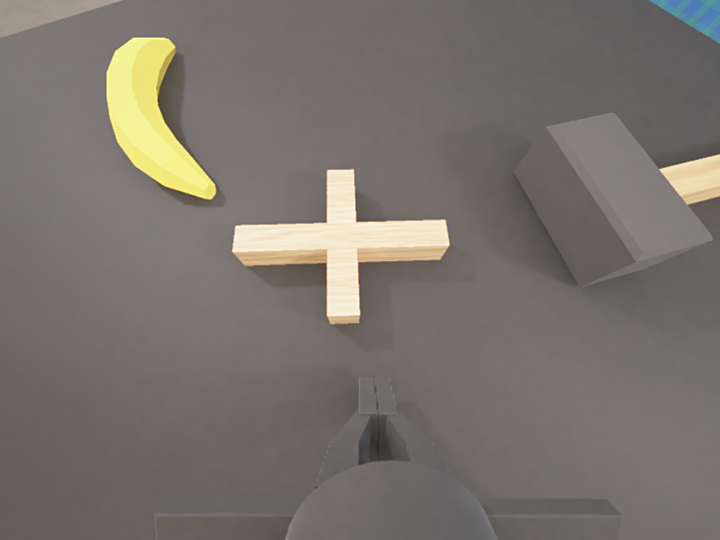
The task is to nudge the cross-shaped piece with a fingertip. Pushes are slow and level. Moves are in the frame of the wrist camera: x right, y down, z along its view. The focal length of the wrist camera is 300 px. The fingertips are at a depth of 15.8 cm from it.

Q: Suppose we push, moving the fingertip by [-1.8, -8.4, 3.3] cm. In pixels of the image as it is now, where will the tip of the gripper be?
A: [343, 245]

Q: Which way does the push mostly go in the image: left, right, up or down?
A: up

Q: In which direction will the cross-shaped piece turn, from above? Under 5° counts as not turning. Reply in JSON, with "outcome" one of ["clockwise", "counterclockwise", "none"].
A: {"outcome": "none"}
